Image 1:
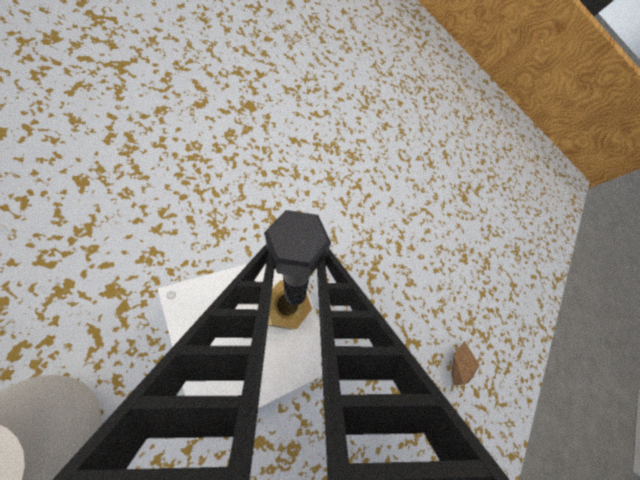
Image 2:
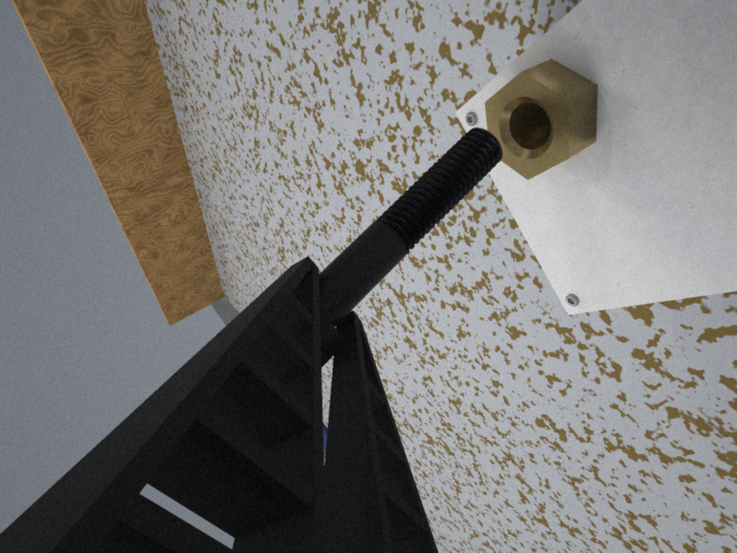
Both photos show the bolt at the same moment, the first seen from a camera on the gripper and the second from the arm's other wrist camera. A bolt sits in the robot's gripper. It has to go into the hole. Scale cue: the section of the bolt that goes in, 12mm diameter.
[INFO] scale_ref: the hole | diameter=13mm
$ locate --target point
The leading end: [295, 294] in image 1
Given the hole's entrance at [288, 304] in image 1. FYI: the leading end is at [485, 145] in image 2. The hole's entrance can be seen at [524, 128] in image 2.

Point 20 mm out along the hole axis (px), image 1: [299, 300]
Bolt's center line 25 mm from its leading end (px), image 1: [296, 281]
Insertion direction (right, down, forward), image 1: [-0.37, 0.29, 0.88]
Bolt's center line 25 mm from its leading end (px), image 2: [423, 205]
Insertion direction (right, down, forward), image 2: [0.76, -0.47, 0.44]
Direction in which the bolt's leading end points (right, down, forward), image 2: [0.69, -0.68, 0.23]
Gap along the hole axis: 12.4 mm
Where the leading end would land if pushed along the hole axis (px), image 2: [513, 130]
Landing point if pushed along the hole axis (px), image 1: [289, 297]
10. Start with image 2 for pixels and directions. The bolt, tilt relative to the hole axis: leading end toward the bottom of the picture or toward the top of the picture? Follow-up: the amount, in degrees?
Up, 15 degrees
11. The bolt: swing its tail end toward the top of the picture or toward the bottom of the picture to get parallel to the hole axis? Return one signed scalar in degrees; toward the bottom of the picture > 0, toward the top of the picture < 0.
-15
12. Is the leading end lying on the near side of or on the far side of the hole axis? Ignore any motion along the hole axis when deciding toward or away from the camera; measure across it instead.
Far side
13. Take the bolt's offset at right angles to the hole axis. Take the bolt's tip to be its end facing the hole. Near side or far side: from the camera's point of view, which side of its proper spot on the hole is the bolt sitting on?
Far side
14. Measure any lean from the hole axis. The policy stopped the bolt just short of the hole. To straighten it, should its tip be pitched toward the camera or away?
Its tip should be pitched away from the camera.
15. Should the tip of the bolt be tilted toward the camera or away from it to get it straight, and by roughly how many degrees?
Away from the camera, 11°
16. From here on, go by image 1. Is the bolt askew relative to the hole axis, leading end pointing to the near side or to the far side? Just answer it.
Far side
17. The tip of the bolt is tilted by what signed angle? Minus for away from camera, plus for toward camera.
-13°
